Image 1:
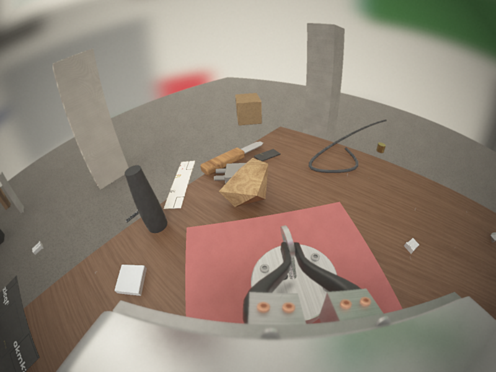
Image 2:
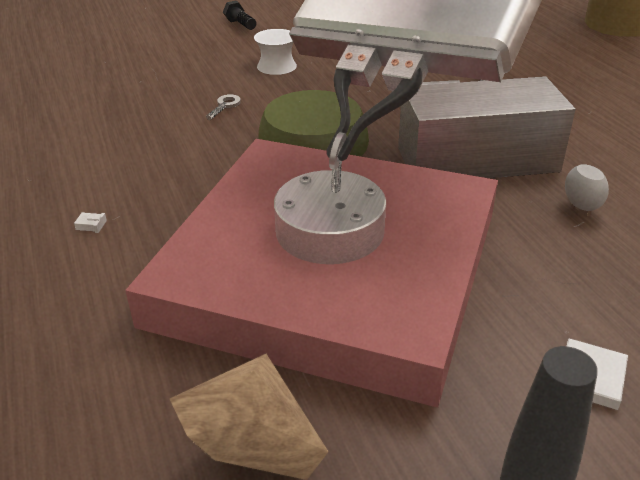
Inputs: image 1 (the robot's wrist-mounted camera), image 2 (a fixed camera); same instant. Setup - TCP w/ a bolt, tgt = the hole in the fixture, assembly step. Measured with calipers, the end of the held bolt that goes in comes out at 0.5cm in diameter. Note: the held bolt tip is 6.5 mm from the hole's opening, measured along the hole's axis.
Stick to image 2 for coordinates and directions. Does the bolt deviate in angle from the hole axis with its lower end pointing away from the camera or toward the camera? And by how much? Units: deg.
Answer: Away, 18.2 deg
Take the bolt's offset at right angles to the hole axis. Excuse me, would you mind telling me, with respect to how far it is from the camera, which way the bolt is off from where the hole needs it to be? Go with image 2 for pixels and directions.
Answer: Too far from the camera
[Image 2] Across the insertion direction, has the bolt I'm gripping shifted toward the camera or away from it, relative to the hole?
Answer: It has shifted away from the camera.
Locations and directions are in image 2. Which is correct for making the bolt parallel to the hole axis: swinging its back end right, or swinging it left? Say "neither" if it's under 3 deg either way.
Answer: neither
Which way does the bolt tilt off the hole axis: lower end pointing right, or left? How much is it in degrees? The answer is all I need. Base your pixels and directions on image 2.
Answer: Left, 1.9 deg
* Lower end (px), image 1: (293, 276)
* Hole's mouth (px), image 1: (284, 276)
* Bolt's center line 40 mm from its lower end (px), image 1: (285, 229)
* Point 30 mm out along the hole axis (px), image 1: (288, 253)
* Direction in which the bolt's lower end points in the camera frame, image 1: [0.23, 0.90, 0.38]
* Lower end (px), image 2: (335, 189)
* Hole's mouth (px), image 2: (340, 205)
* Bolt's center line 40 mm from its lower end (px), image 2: (338, 139)
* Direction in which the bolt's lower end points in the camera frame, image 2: [-0.02, 0.56, 0.83]
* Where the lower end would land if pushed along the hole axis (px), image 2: (335, 199)
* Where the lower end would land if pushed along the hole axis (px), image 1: (291, 281)
